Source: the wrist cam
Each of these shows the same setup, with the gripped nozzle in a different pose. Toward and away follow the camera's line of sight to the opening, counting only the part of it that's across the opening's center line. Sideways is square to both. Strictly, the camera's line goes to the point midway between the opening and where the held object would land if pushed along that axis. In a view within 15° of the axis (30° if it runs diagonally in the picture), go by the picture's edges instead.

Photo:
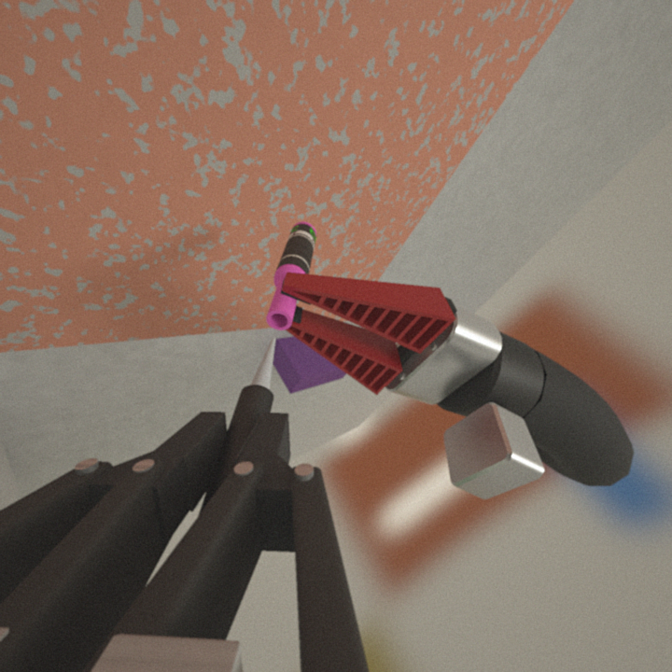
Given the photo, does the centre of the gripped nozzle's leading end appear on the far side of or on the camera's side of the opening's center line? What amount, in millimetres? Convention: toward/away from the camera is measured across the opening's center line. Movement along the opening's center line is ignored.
0 mm
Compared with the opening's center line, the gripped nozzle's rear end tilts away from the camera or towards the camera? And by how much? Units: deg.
0.0 deg
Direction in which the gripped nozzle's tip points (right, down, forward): [0.04, -0.67, 0.74]

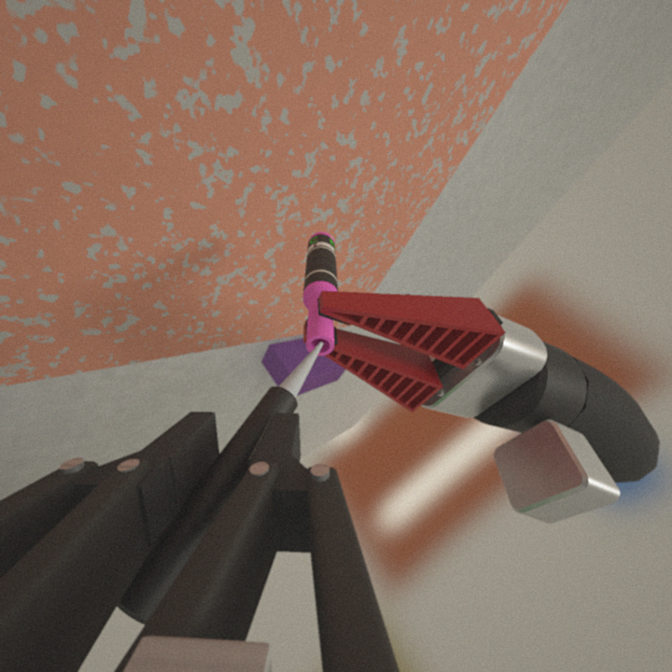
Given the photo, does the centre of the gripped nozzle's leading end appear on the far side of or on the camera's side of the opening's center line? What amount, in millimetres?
Camera's side, 2 mm
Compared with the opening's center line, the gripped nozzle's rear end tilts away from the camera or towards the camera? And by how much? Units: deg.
Away, 3.1 deg
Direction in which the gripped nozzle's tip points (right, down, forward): [0.42, -0.63, 0.65]

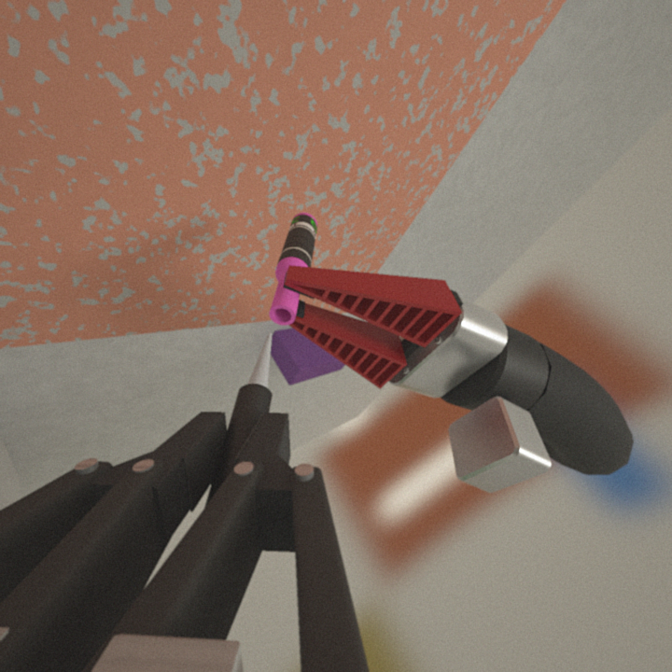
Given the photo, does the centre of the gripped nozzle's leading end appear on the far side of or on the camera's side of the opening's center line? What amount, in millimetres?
Far side, 2 mm
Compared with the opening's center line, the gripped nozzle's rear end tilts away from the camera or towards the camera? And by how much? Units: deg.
Away, 1.5 deg
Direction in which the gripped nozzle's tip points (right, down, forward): [0.02, -0.71, 0.70]

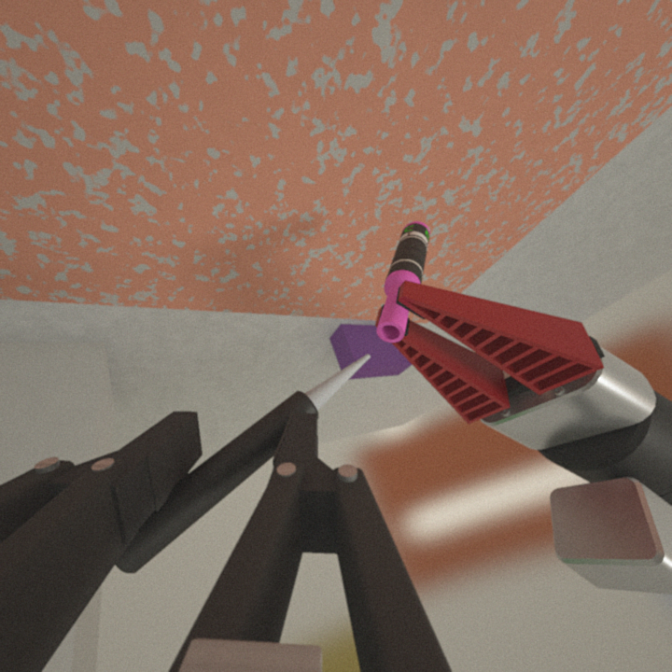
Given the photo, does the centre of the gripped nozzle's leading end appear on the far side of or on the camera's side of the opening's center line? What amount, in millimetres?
Camera's side, 5 mm
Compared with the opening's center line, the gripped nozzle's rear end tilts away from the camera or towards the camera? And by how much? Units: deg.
Away, 8.3 deg
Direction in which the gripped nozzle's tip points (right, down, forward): [0.74, -0.53, 0.41]

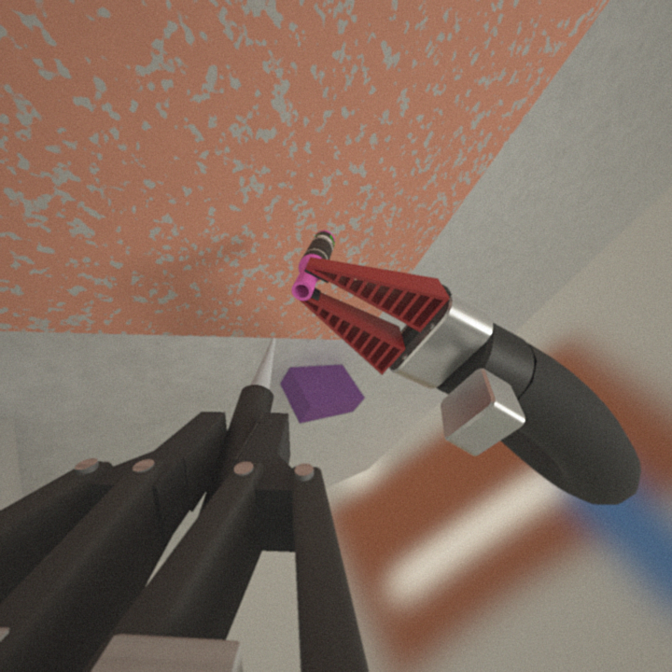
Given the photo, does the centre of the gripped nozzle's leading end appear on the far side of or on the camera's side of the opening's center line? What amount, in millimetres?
Far side, 2 mm
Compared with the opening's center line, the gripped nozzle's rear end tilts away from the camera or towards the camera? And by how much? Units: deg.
Away, 5.2 deg
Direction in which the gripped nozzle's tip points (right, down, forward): [0.04, -0.67, 0.74]

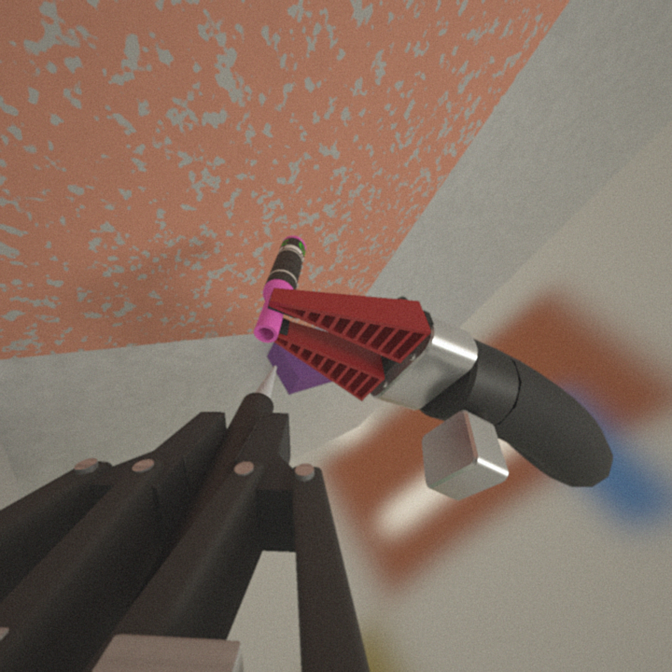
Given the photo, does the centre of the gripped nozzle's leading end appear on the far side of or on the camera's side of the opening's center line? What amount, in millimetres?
Far side, 1 mm
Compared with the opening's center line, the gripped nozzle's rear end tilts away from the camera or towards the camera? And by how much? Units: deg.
Towards, 18.9 deg
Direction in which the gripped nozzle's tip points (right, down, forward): [0.02, -0.38, 0.93]
